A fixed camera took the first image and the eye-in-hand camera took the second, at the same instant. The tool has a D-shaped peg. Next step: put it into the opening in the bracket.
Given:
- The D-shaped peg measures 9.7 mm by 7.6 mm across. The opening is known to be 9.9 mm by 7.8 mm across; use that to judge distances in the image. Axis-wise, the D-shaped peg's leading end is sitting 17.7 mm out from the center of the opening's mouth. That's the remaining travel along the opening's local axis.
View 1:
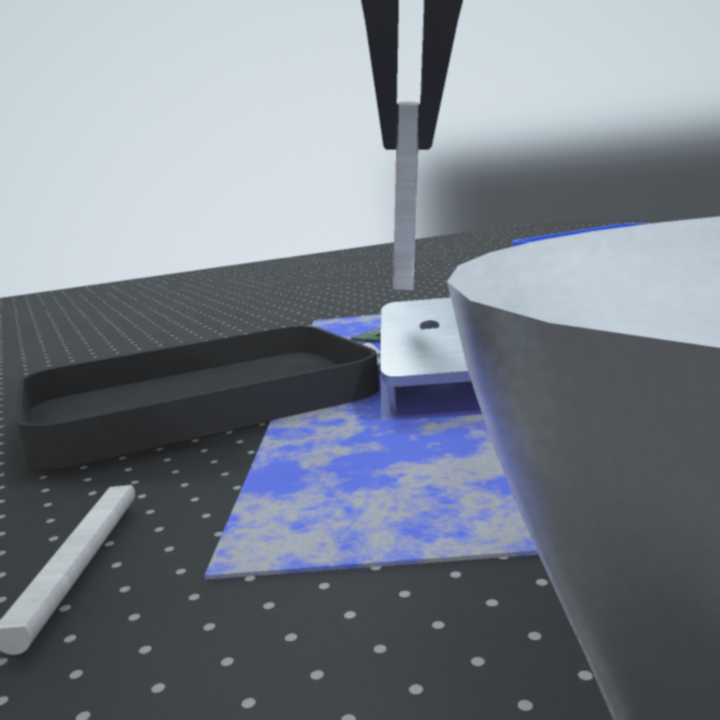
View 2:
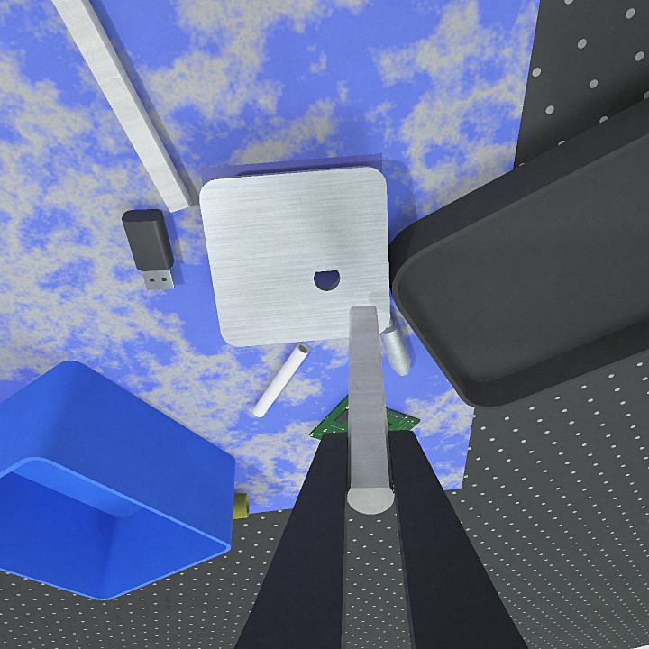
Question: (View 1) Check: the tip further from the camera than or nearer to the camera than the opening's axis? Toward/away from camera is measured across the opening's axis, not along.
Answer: Further
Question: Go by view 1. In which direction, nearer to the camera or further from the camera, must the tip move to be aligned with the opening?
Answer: Nearer
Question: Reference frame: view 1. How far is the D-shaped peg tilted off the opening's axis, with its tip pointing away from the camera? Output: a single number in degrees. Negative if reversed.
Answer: -6
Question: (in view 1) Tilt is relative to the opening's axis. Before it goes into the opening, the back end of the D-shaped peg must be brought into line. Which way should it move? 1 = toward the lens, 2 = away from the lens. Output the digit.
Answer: 1
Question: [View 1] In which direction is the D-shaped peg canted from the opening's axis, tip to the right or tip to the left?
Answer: Left
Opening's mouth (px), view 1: (429, 325)
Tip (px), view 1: (403, 287)
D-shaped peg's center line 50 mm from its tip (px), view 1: (406, 183)
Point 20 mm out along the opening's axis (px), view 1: (426, 289)
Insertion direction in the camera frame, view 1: [0.12, 0.82, 0.56]
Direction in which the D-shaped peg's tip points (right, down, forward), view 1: [0.01, 0.87, 0.48]
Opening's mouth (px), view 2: (327, 278)
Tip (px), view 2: (363, 312)
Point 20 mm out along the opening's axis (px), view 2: (330, 295)
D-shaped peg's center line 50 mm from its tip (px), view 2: (366, 398)
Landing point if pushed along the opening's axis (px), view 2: (357, 296)
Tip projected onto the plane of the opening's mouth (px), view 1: (405, 318)
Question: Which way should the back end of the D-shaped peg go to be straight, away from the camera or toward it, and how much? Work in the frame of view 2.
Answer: Toward the camera, 4 degrees.
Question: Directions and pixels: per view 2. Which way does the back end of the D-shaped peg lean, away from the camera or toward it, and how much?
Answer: Away from the camera, 4 degrees.
